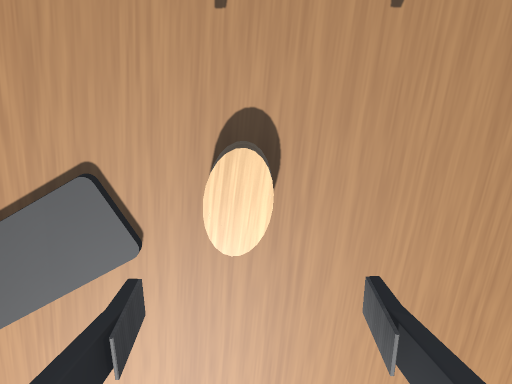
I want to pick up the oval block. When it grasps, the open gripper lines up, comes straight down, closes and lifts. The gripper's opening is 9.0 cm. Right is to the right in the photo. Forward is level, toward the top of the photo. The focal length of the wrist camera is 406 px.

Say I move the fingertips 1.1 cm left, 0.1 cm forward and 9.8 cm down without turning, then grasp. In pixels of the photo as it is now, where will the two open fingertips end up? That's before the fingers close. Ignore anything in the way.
(165, 208) and (306, 207)

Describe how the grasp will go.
The fingers miss it, and close on air.

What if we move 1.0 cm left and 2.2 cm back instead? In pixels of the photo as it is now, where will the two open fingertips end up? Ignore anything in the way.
(124, 342) and (335, 339)

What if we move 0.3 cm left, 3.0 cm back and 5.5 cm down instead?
(167, 288) and (328, 286)

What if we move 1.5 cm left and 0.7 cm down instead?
(112, 288) and (324, 285)

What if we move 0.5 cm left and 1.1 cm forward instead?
(128, 274) and (352, 271)

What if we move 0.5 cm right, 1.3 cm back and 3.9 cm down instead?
(175, 276) and (351, 274)

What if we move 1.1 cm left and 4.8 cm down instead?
(146, 244) and (318, 242)

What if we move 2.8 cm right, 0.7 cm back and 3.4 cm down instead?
(218, 269) and (400, 267)
